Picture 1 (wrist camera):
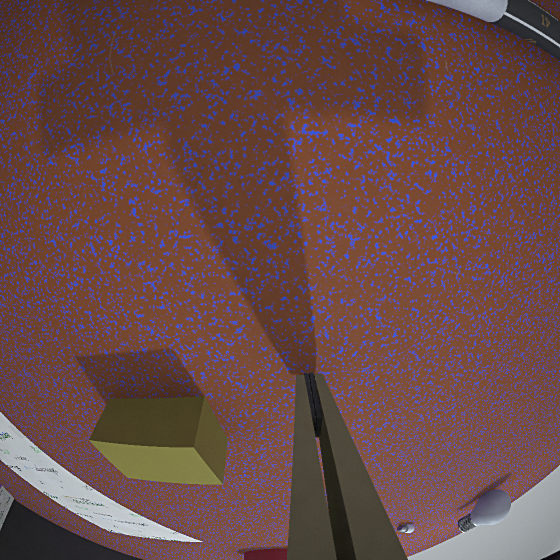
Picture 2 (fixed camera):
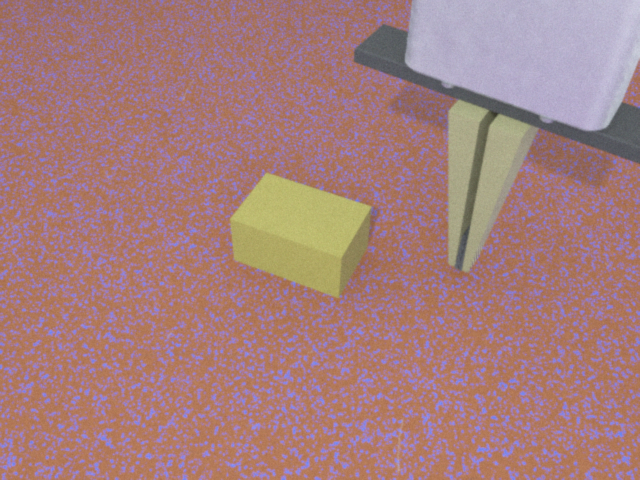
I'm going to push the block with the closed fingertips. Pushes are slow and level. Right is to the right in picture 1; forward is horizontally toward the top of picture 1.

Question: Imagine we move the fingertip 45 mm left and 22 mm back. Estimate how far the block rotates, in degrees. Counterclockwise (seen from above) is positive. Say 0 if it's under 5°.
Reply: 0

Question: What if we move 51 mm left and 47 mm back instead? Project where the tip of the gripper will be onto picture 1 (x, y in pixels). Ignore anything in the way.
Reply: [193, 448]

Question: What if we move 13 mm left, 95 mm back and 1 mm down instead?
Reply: [275, 486]
